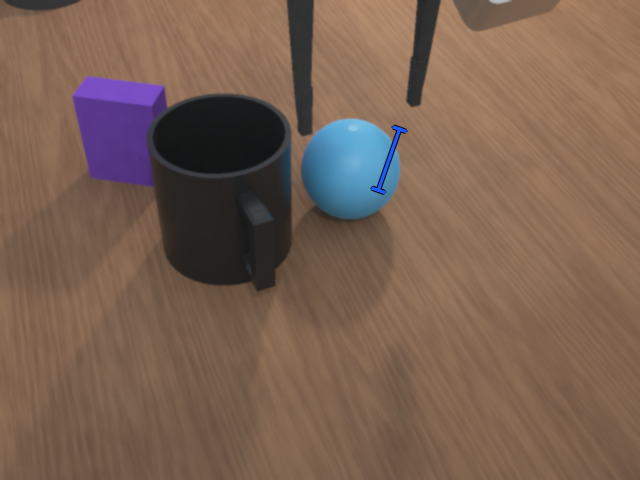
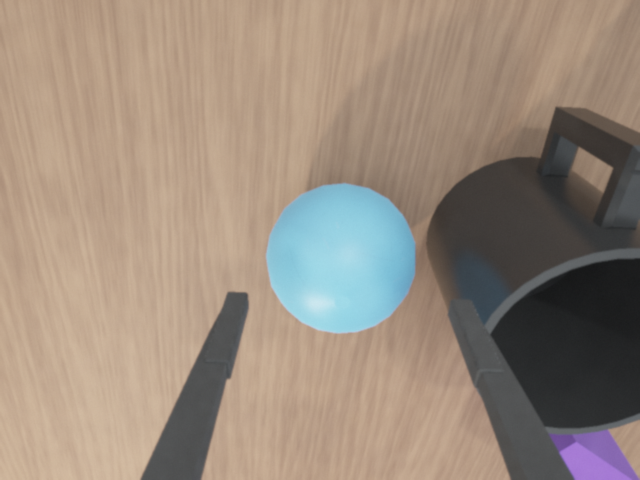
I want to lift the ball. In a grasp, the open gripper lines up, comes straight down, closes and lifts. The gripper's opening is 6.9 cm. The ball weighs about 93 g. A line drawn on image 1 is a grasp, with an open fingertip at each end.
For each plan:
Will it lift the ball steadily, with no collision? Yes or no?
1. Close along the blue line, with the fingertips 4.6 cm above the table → No
